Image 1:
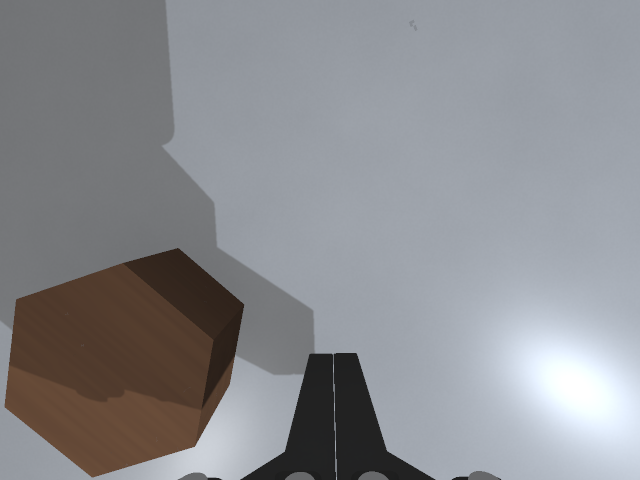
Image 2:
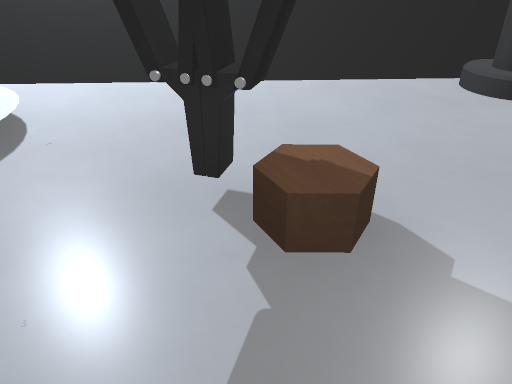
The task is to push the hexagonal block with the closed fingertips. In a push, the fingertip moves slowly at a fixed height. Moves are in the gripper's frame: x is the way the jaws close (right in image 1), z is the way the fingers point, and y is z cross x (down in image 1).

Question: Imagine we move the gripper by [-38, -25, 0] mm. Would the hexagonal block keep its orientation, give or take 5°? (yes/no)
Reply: no

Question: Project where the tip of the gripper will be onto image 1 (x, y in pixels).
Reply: [195, 305]

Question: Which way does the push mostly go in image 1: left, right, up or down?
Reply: left
